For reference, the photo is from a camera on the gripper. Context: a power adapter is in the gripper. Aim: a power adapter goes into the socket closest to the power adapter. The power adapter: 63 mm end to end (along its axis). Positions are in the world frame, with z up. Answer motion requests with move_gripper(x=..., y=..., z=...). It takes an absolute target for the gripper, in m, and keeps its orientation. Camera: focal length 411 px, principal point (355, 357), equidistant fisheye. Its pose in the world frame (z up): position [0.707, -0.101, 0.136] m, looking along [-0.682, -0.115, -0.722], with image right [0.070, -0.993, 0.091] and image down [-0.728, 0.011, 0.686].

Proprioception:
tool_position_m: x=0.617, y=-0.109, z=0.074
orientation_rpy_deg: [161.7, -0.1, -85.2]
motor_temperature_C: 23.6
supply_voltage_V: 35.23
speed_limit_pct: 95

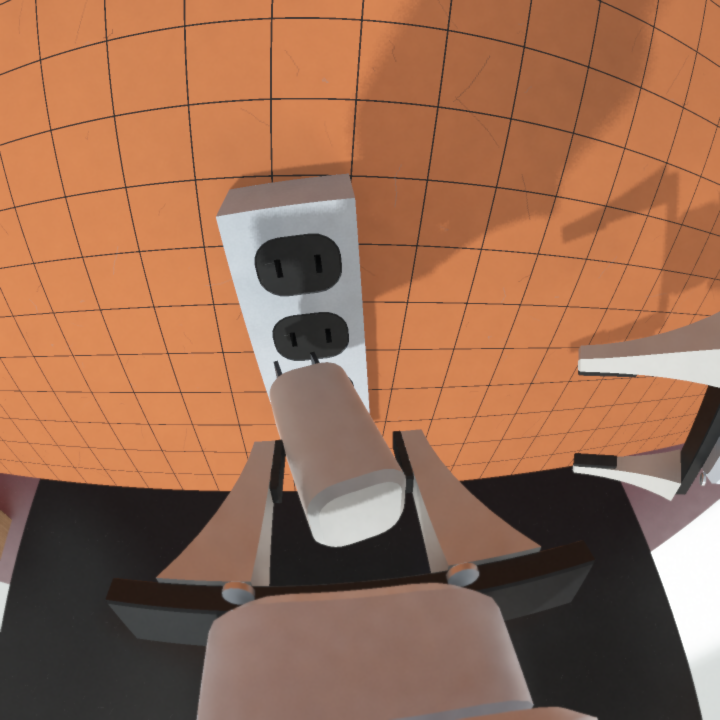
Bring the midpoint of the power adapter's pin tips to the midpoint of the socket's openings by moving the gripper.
move_gripper(x=0.617, y=-0.115, z=0.061)
